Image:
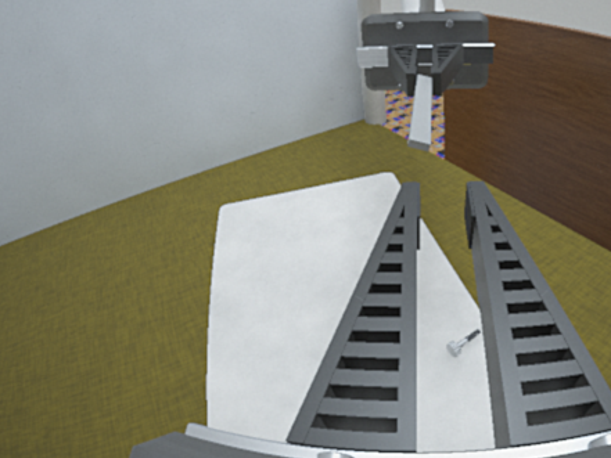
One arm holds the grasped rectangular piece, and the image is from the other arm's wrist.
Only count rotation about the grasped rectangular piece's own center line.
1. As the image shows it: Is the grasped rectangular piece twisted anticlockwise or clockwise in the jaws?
clockwise
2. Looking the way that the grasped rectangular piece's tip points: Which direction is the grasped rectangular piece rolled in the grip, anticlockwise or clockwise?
anticlockwise
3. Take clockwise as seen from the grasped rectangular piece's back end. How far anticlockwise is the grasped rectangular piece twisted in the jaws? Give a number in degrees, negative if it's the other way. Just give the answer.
+17
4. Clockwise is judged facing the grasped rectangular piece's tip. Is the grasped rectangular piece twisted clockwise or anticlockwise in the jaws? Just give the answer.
clockwise
